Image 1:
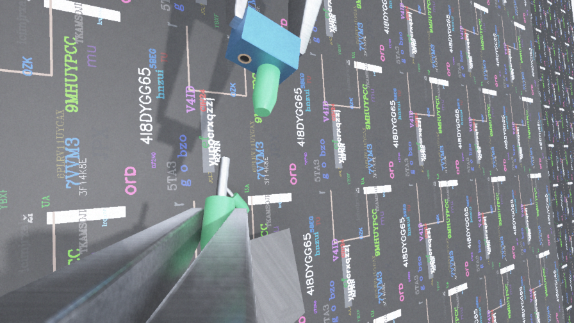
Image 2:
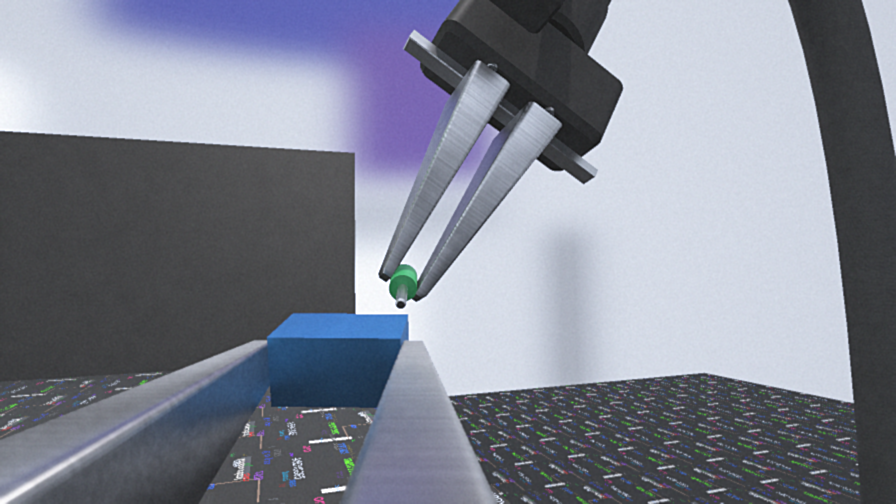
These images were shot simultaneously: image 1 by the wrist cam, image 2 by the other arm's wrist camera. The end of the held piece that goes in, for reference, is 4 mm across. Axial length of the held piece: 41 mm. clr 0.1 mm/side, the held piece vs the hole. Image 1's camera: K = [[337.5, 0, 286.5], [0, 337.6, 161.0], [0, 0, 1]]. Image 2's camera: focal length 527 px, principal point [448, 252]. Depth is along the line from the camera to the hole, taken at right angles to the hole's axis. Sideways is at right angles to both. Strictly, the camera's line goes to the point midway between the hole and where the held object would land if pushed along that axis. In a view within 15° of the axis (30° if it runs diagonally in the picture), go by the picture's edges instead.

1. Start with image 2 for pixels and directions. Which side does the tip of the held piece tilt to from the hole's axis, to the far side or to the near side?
far side

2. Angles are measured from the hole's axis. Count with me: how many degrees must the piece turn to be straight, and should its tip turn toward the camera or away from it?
2.7 degrees, toward the camera.

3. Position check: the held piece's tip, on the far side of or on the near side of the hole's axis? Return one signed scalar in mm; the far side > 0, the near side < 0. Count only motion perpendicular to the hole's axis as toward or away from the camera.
1.0
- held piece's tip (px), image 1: [224, 157]
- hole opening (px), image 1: [244, 58]
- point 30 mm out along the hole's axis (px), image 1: [233, 113]
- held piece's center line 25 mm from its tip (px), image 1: [218, 219]
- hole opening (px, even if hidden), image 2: [381, 352]
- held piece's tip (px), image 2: [400, 304]
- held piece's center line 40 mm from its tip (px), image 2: [404, 272]
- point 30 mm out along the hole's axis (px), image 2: [395, 318]
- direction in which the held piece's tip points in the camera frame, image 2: [0.04, 0.24, -0.97]
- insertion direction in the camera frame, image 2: [-0.02, 0.17, -0.99]
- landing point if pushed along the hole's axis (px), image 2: [379, 355]
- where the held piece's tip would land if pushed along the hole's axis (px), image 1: [244, 60]
